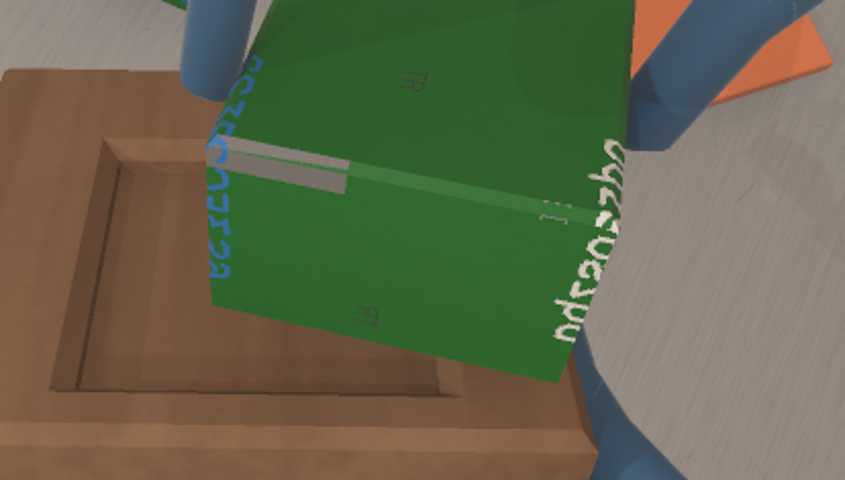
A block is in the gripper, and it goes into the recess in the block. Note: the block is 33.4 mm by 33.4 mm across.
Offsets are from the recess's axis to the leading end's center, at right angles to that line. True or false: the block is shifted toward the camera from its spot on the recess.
True

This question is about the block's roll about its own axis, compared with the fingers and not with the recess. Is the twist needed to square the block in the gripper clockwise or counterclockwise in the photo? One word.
counterclockwise

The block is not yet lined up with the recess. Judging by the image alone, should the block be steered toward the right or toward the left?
Toward the left

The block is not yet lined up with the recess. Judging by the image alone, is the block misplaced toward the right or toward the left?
Toward the right

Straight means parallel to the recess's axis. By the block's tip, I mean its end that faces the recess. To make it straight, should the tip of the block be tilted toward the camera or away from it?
The tip should be tilted 5° toward the camera.

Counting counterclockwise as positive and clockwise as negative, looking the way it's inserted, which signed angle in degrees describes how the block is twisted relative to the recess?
-14°
